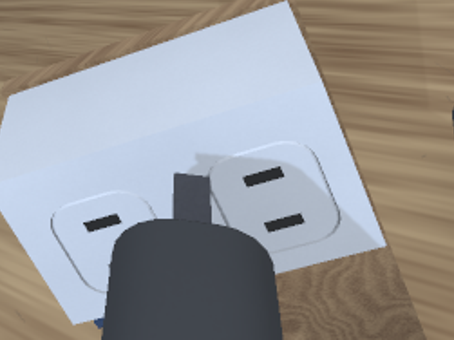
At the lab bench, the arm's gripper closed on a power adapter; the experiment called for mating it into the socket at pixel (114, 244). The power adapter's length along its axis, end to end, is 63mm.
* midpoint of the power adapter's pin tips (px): (189, 202)
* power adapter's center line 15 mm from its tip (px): (188, 275)
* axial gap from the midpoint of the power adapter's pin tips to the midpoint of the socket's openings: 0.96 cm
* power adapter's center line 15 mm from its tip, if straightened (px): (196, 273)
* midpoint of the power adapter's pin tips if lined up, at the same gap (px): (113, 284)
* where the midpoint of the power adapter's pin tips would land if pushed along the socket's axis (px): (185, 164)
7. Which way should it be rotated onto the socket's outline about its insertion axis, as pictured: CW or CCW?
CCW
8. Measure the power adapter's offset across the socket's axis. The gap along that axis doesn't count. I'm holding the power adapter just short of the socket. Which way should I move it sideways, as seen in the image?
Left.
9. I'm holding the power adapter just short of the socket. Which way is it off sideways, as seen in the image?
Right.
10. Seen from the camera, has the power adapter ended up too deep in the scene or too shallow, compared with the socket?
Too shallow
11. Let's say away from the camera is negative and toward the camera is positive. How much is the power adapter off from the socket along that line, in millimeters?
+21.4 mm
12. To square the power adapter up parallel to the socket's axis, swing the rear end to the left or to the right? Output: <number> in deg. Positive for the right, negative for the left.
5
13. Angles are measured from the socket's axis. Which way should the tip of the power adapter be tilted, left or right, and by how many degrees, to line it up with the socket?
Left, 5 degrees
